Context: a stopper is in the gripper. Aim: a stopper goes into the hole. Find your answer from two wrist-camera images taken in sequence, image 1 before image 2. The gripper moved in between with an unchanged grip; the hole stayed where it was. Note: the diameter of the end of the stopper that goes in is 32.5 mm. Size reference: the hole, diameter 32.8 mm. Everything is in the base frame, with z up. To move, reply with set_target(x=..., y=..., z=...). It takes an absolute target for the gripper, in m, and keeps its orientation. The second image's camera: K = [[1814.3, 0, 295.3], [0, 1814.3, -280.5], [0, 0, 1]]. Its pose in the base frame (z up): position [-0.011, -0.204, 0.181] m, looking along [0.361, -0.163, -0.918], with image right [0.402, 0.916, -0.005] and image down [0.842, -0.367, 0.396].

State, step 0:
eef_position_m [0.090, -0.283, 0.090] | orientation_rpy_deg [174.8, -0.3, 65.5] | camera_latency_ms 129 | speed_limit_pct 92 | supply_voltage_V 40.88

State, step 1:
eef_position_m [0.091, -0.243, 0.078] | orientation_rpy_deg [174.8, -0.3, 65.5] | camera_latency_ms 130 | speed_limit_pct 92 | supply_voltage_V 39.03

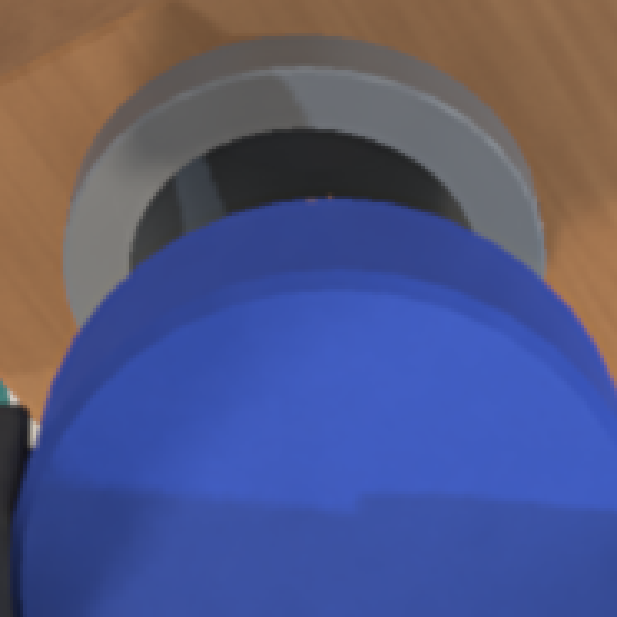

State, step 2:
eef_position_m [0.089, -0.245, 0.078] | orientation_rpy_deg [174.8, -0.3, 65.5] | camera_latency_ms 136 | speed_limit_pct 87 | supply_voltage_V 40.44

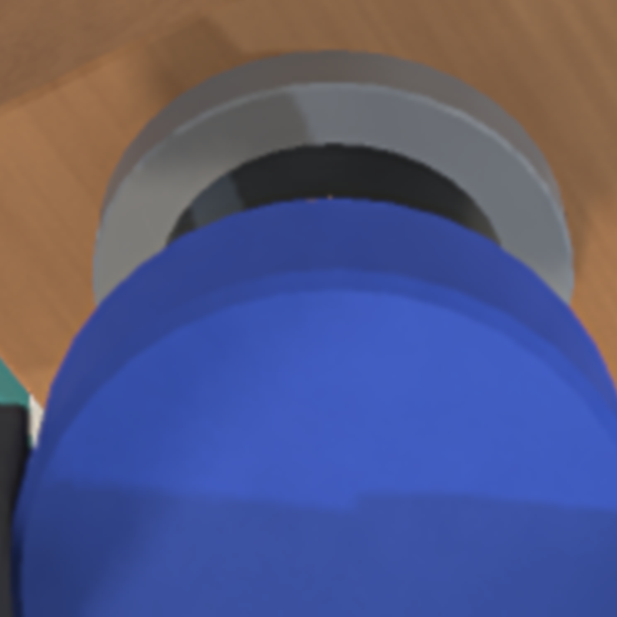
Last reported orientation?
[174.8, -0.3, 65.5]
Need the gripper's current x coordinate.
0.089
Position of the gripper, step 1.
[0.091, -0.243, 0.078]
